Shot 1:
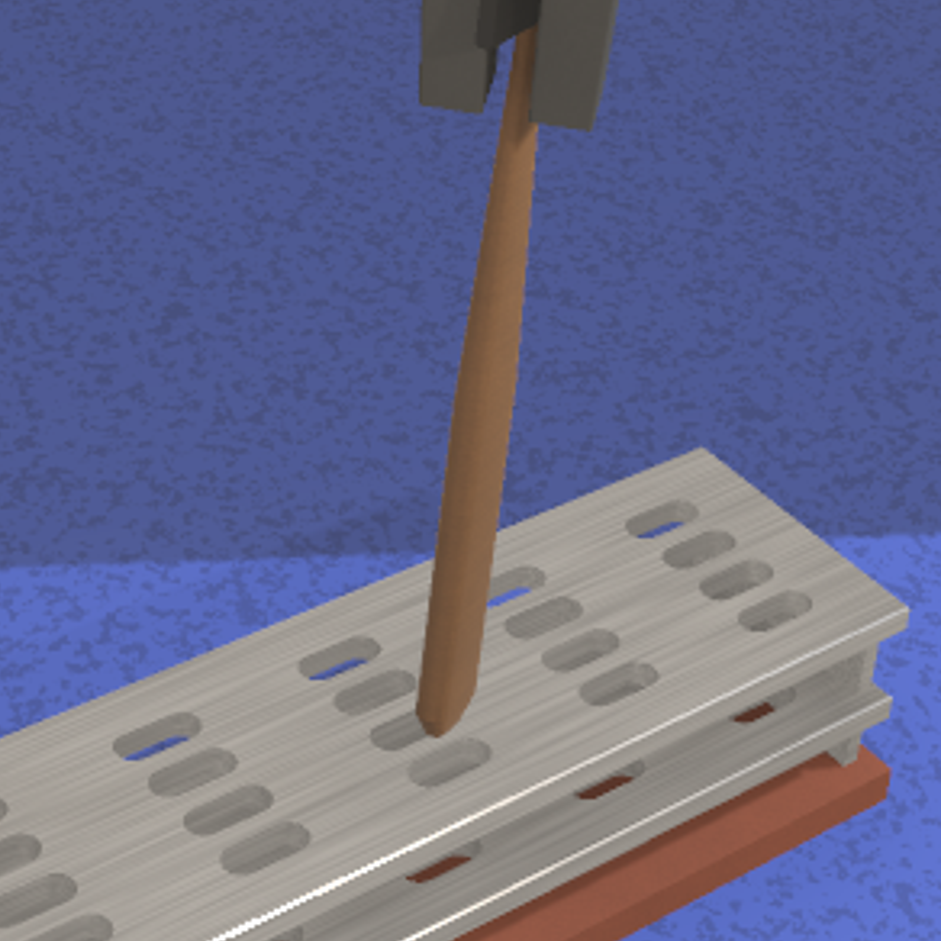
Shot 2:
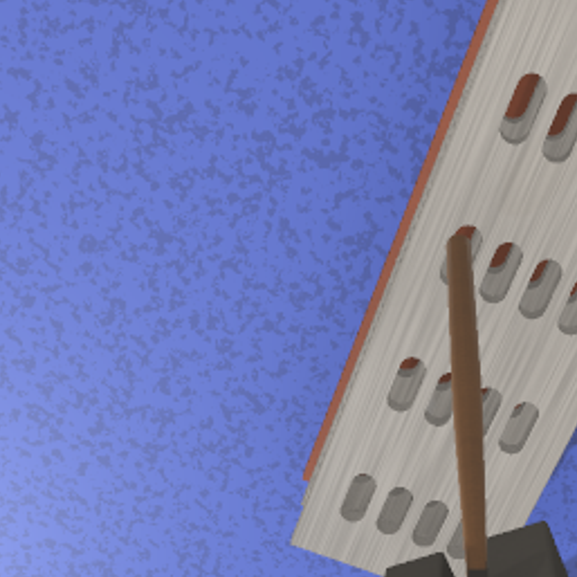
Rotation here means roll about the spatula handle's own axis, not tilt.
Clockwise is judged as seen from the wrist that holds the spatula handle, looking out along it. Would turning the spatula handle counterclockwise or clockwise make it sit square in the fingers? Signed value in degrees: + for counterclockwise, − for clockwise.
18.2

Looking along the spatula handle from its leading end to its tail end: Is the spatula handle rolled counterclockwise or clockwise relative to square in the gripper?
Counterclockwise
